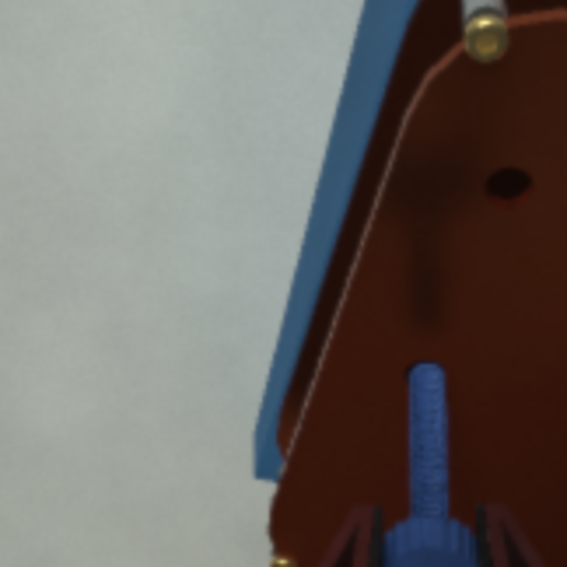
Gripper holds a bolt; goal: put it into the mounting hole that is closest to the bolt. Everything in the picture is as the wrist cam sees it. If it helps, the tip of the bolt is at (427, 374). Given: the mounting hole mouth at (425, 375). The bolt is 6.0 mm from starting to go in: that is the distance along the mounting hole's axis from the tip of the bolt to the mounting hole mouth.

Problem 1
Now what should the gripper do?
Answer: Move the bolt 5.9 mm farther from the camera. Then slide it straight in.
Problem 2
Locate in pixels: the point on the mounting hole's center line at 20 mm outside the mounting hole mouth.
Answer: (427, 475)
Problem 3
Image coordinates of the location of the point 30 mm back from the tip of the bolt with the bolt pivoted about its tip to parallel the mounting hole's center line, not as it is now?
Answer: (429, 537)
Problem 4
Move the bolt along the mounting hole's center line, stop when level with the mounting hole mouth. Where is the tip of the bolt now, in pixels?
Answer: (426, 346)
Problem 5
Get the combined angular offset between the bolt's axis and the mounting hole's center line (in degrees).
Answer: 0°
